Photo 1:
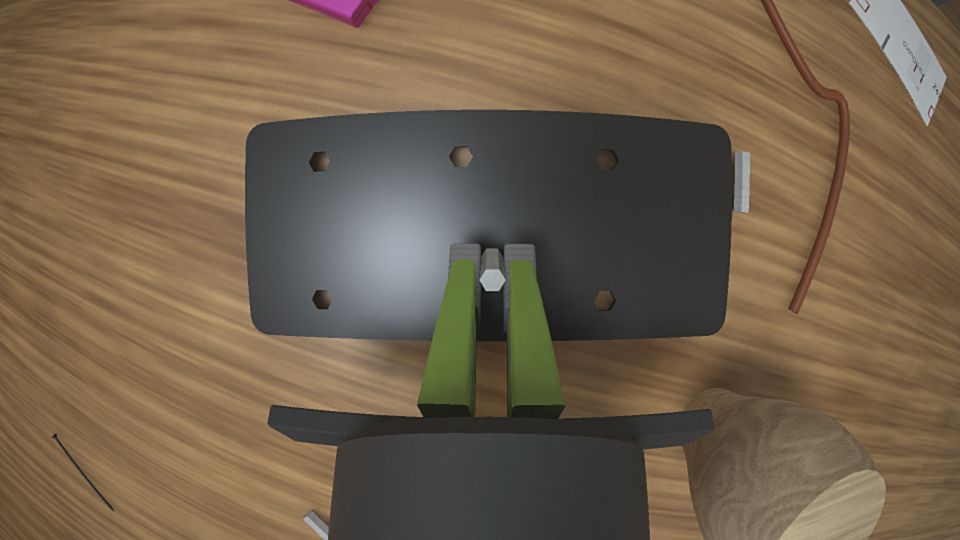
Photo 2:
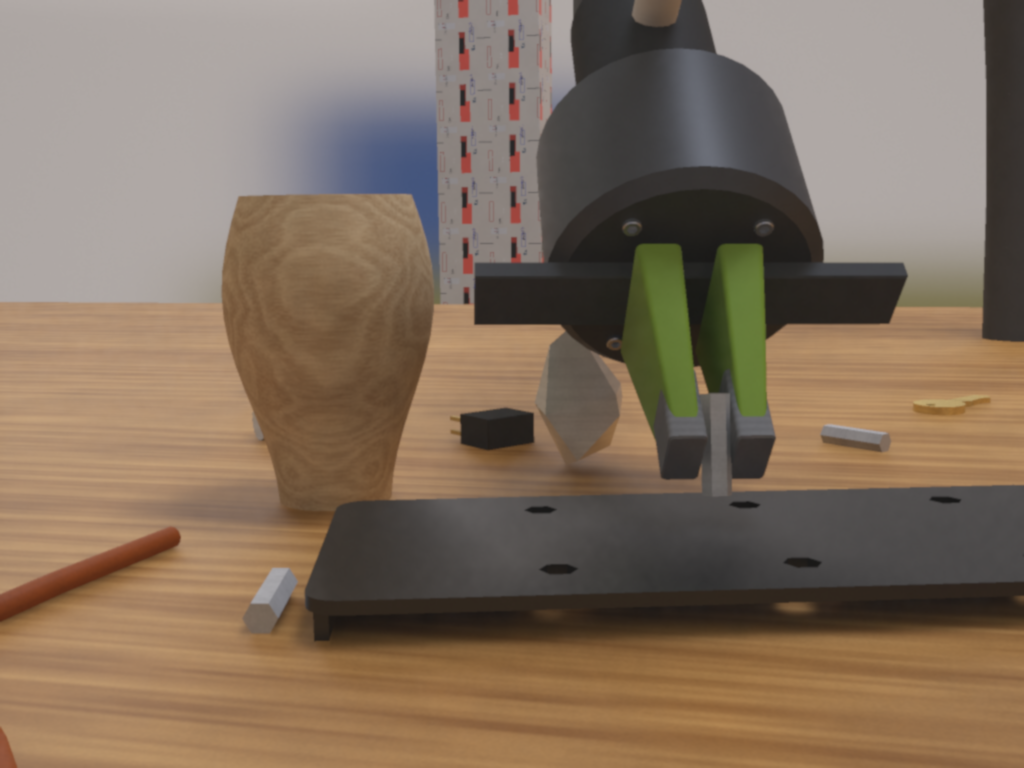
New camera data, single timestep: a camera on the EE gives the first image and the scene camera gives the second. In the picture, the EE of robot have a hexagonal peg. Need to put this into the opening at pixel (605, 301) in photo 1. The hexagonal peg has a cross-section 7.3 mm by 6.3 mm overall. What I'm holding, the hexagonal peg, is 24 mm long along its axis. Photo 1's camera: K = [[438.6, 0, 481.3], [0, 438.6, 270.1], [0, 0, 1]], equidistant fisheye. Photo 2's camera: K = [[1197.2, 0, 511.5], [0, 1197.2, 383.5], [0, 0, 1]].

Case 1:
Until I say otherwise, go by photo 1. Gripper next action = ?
Tilt the hexagonal peg's rear end 9.6° toward the top of the picture, pivoting on its leading end. Shift the hexagonal peg 4.11 cm to the right and 1.63 cm toward the bottom of the picture. Then guide it straight in.
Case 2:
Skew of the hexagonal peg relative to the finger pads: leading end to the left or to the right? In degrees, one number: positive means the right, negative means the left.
-0.6
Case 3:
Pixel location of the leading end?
x=491, y=257
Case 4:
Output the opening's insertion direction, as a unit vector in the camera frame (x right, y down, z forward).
[0.01, -0.13, 0.99]
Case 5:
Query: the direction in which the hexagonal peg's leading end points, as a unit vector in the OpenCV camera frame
[0.01, -0.29, 0.96]
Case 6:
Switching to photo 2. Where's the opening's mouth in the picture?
x=540, y=509
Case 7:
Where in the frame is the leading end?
x=717, y=495
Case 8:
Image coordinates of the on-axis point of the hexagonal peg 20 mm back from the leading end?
x=715, y=411
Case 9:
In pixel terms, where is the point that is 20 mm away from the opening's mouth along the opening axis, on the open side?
x=539, y=431
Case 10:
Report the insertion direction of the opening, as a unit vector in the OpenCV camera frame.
[0.01, 0.99, 0.14]
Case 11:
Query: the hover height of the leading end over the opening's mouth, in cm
0.66 cm
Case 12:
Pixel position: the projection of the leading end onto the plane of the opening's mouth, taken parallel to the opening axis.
x=716, y=522
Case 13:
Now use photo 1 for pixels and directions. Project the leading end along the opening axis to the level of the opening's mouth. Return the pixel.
x=491, y=255
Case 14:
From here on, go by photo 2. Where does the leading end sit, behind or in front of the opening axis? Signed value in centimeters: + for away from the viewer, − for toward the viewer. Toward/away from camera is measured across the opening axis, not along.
-1.01
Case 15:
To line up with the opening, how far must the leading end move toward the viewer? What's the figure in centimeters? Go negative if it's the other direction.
-1.01
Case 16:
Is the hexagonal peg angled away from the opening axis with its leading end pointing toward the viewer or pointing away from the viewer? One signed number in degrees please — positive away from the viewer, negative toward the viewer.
-9.5
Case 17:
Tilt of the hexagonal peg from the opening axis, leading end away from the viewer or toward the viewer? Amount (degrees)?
toward, 9.5°
